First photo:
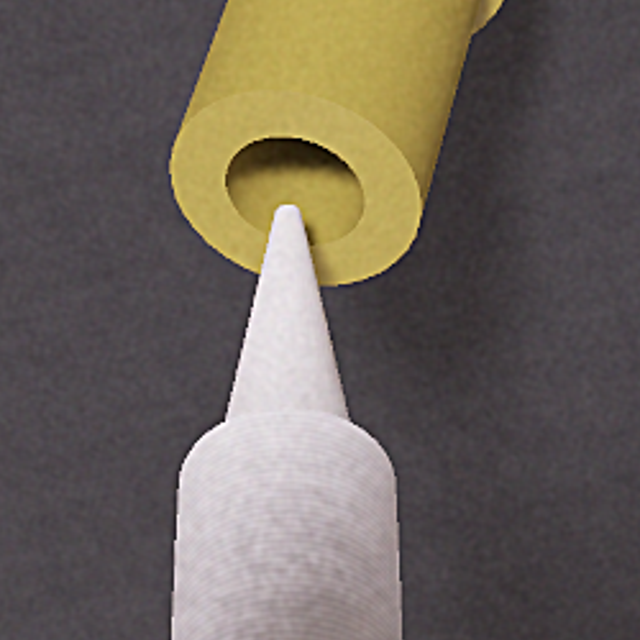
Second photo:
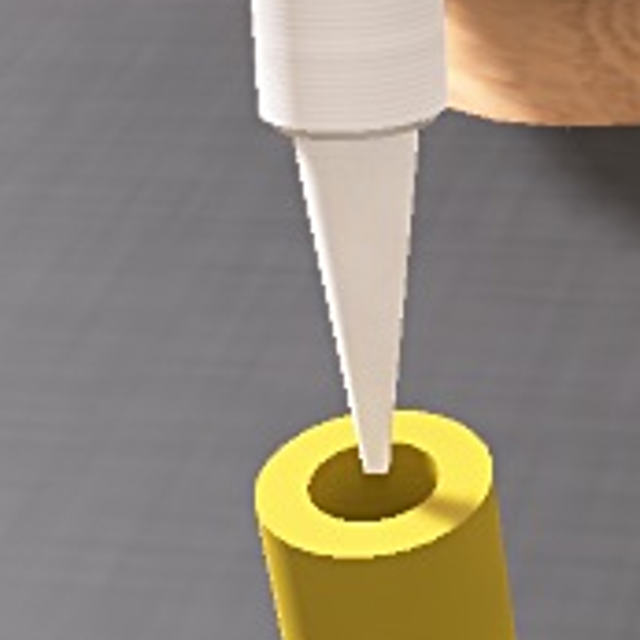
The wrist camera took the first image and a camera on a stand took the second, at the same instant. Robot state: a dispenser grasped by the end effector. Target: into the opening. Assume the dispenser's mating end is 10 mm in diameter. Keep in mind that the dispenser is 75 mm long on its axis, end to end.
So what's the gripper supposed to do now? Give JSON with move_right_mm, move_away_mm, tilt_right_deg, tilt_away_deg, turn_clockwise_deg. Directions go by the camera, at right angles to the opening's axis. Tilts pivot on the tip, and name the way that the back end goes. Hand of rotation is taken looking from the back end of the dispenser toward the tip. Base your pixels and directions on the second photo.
{"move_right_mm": -0.4, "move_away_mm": 0.8, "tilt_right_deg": -6, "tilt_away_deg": -14, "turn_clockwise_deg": 0}
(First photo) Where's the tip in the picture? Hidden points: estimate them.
[288, 215]
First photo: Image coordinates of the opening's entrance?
[294, 192]
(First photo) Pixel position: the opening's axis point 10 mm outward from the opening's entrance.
[264, 285]
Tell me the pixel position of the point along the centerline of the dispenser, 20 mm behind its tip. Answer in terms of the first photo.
[287, 389]
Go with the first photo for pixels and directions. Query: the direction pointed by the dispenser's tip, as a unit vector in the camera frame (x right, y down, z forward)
[0.00, -0.75, 0.67]
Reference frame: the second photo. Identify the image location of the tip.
[376, 469]
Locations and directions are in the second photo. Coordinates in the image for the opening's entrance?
[373, 480]
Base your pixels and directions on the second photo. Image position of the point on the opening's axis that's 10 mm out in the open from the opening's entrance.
[356, 380]
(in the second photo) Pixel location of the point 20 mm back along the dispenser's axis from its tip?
[362, 233]
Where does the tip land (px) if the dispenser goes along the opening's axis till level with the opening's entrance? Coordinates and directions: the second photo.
[379, 485]
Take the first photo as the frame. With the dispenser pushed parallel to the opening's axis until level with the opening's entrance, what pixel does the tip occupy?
[293, 200]
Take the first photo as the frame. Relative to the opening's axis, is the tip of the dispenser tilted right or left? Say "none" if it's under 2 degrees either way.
left
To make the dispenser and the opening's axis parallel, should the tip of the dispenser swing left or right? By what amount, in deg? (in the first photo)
10.6 degrees right
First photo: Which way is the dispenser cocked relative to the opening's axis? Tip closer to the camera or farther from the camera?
farther
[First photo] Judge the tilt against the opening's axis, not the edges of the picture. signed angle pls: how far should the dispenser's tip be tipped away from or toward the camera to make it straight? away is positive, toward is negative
-10.3°
